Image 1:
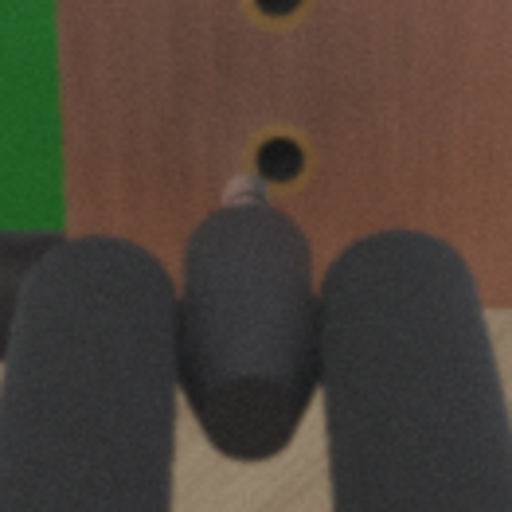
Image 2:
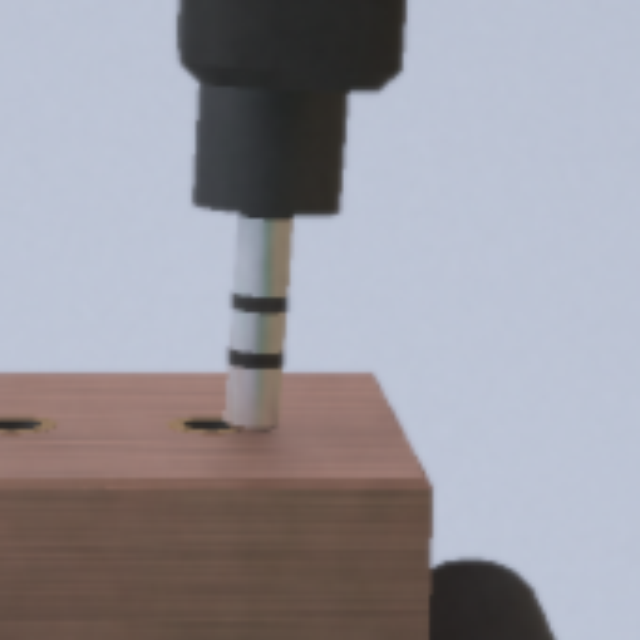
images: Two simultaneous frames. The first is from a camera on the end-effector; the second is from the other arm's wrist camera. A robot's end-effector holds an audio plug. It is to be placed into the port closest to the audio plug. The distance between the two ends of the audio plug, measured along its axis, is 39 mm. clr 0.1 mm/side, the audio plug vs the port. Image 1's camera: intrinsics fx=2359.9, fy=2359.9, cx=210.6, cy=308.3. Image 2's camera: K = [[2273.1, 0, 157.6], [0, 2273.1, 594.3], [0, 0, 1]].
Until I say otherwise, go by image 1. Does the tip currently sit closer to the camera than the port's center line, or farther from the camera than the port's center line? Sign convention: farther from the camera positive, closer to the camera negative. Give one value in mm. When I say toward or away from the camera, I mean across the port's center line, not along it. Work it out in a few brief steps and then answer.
Image 1: tip at (246, 192), port at (279, 159)
Image 2: tip at (251, 429), port at (211, 425)
Let g be the gap along the axis, d the offset away from image 1's camera, and s the offset to the right in image 1
s ≈ -2.6 mm
In image 1 it looks 2.3 mm out along the axis: 0.29 g + 0.96 d + 0.02 s = 2.3
In image 2 it looks -0.3 mm out along the axis: 0.98 g + 0.01 d + 0.19 s = -0.3
Solving: g = 0.2 mm, d = 2.4 mm
Answer: 2.4

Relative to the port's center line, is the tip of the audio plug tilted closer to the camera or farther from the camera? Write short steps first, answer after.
If it were straight, the audio plug would be seen about 18° from end-on
It's seen about 21° from end-on
Its rear end leans 21 - 18 = 3° farther from the camera, so its tip points closer to the camera
Answer: closer

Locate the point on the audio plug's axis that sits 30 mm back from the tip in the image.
(249, 359)

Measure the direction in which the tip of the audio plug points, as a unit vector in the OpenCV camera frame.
[0.01, -0.40, 0.92]

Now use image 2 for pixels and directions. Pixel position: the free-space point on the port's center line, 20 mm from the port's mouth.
(213, 109)

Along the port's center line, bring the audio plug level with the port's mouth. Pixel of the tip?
(251, 433)

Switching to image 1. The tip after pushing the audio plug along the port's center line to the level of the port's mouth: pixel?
(246, 191)
